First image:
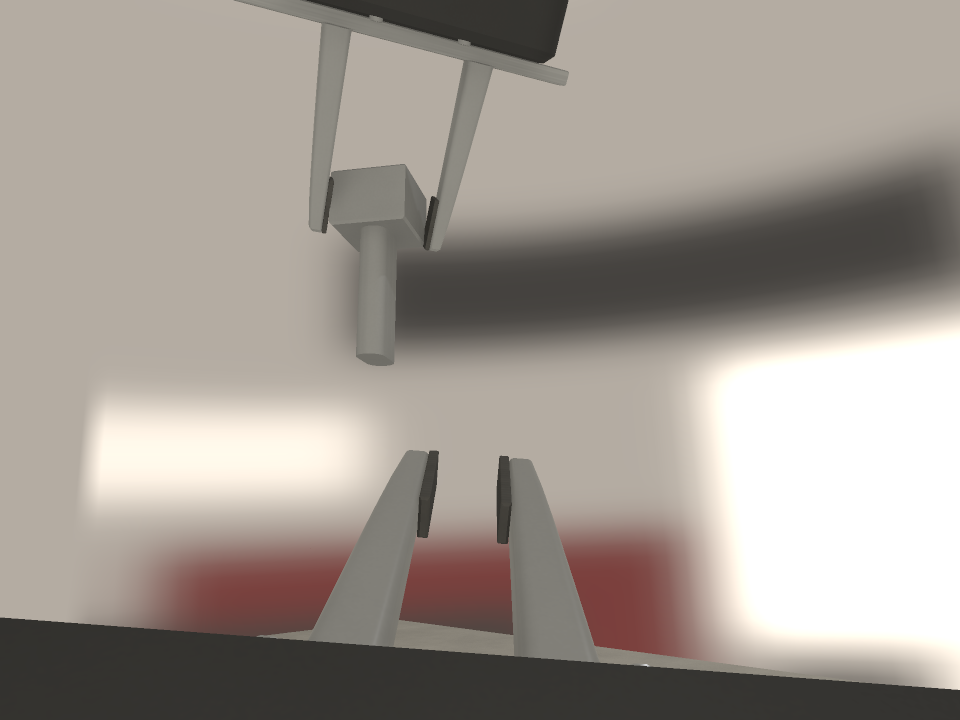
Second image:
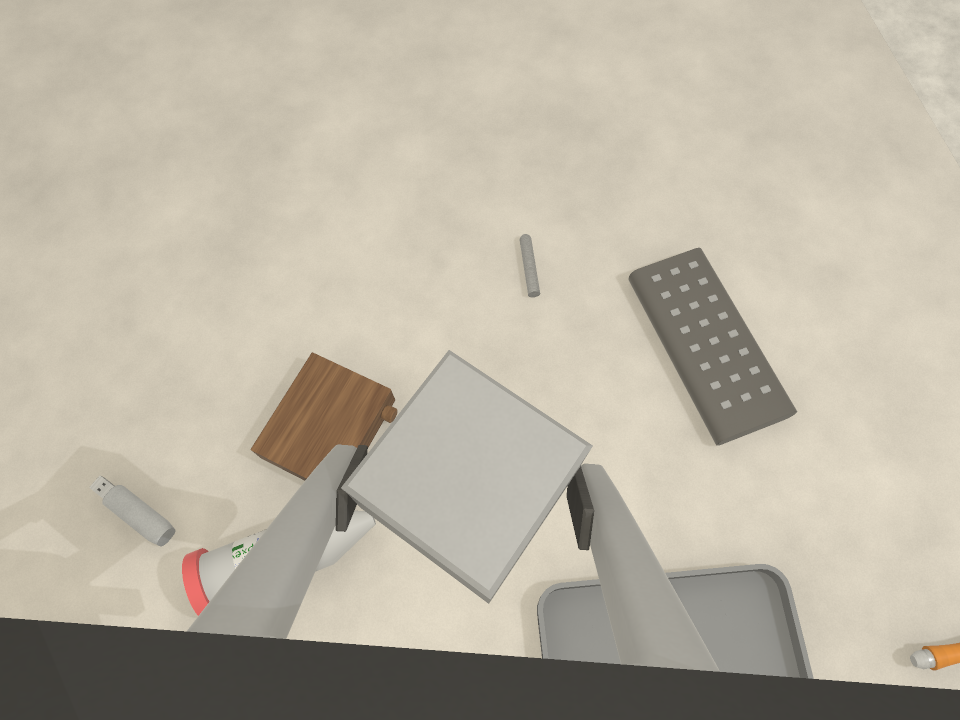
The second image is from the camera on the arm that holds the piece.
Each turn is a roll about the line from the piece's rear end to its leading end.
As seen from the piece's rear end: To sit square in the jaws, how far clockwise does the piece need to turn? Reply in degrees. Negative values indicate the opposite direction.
-31
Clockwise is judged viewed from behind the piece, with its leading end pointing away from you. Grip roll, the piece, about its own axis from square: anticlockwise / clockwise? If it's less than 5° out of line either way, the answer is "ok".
clockwise
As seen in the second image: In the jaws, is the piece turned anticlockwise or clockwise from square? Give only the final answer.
clockwise
